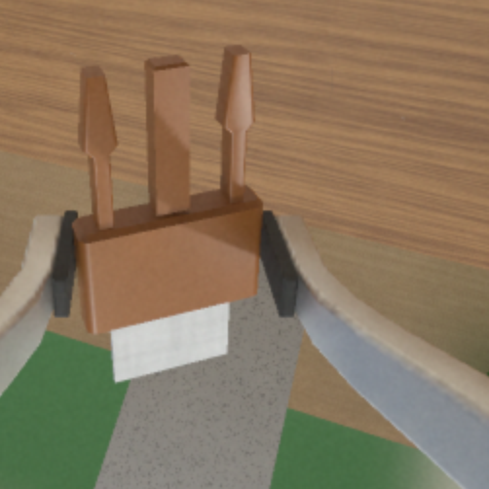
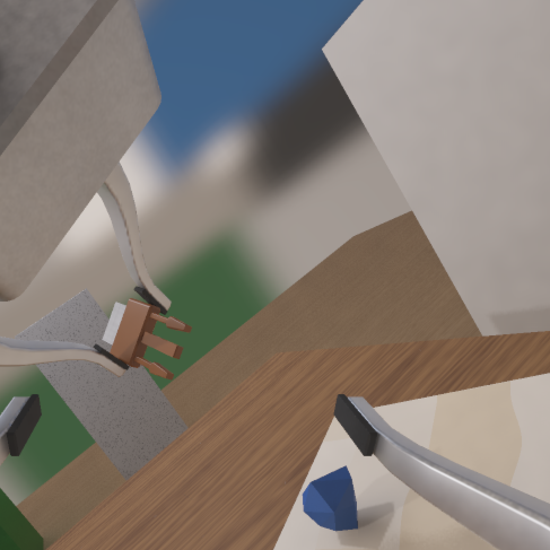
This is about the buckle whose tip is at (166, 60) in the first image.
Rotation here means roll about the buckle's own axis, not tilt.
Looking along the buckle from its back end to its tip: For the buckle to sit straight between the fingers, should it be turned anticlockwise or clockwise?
anticlockwise
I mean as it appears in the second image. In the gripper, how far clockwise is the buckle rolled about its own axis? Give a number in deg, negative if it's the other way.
-17
